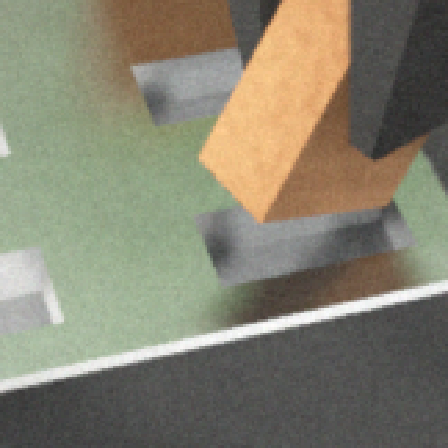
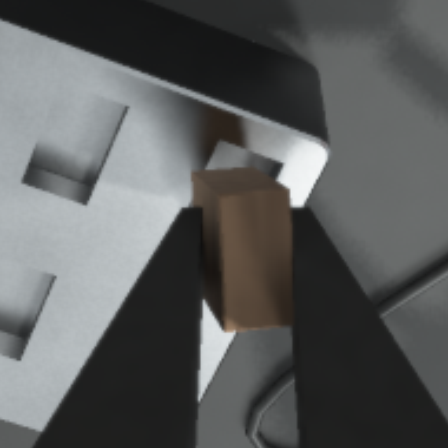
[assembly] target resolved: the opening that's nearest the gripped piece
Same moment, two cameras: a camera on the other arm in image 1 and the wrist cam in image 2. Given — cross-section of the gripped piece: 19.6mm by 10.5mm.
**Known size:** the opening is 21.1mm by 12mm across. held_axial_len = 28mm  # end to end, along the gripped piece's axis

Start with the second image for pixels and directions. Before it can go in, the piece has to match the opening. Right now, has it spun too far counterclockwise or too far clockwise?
counterclockwise

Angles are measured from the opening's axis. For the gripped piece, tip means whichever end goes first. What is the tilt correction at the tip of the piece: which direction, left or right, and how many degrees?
Right, 10°

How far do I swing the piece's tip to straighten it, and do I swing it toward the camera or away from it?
25°, toward the camera

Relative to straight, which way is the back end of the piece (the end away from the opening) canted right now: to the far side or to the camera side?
Camera side

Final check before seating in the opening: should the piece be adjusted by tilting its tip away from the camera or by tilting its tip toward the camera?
It should be adjusted by tilting its tip 25° toward the camera.

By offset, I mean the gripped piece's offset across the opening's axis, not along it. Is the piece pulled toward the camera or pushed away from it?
pushed

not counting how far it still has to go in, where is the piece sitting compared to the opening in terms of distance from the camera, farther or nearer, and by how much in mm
farther, 1.1 mm
